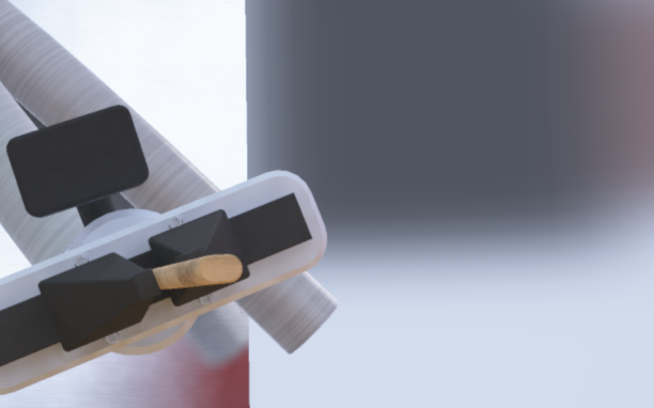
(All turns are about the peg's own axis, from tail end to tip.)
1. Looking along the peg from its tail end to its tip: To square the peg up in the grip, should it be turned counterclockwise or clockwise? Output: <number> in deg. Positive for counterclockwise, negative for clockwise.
-19

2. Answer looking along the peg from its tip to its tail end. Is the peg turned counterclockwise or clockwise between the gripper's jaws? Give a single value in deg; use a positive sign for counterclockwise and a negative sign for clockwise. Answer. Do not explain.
-19

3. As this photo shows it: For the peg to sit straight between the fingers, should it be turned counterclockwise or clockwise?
Counterclockwise
